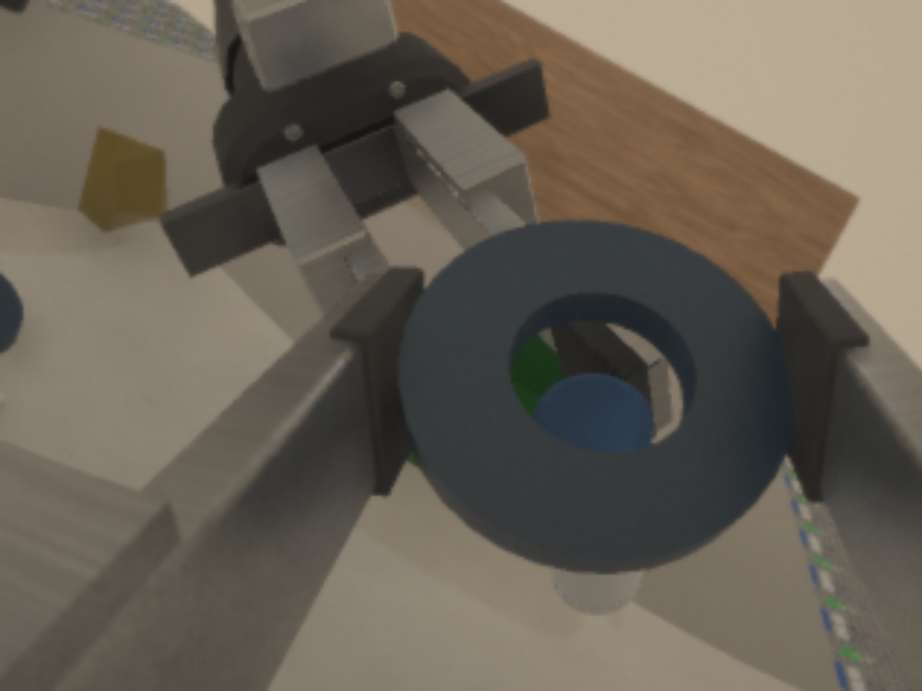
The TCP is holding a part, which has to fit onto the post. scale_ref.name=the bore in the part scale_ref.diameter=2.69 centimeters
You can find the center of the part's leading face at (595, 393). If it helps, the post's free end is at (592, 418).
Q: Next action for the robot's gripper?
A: Swing the part's back end 10° to the left, pivoting on its leading end. Then push it straight on.
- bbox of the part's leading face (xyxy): [401, 249, 776, 573]
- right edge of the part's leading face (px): (773, 397)
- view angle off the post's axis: 27°
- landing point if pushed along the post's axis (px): (595, 428)
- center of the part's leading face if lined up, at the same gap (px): (591, 382)
